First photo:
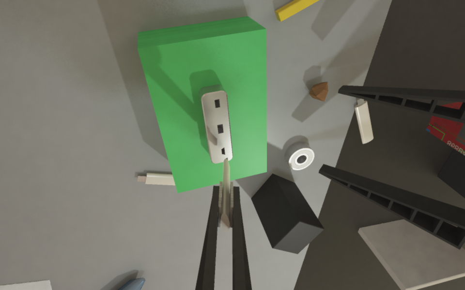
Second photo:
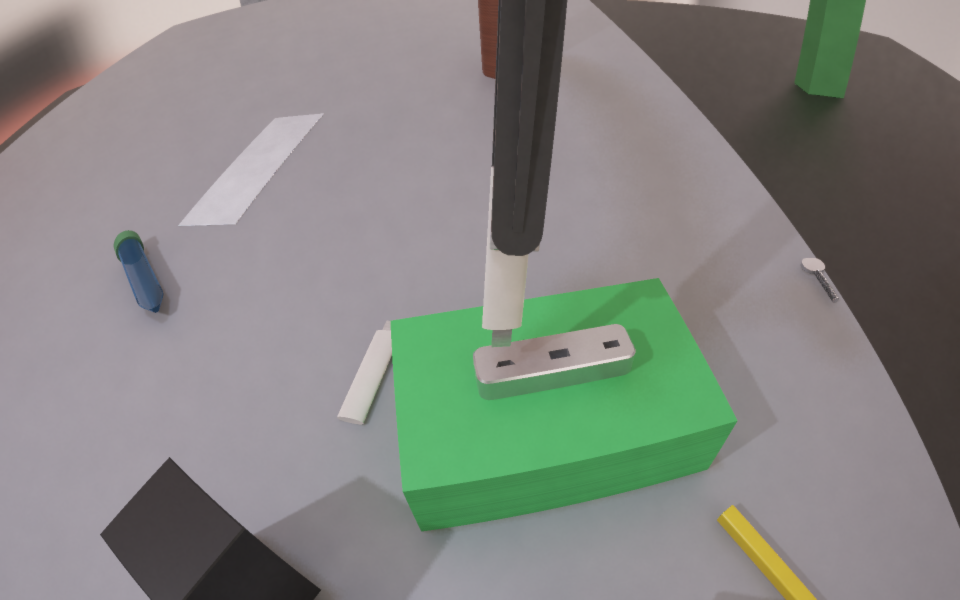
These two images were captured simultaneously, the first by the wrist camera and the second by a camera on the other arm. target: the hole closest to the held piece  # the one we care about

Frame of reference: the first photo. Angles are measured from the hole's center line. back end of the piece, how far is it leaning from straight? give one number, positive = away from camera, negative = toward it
-11°
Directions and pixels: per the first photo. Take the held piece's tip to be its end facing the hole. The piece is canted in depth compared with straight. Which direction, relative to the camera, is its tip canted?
Away from the camera
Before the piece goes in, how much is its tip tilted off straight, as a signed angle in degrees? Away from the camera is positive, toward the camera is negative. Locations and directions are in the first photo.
+11°
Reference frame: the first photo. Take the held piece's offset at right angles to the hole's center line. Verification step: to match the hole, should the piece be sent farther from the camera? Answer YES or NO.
NO
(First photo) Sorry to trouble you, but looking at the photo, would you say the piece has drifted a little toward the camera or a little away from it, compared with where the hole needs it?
away
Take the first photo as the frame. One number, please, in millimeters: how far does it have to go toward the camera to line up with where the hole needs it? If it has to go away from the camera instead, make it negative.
+1 mm
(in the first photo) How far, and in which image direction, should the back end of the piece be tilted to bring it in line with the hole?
12° to the right
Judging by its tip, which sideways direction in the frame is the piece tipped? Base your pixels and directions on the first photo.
Right
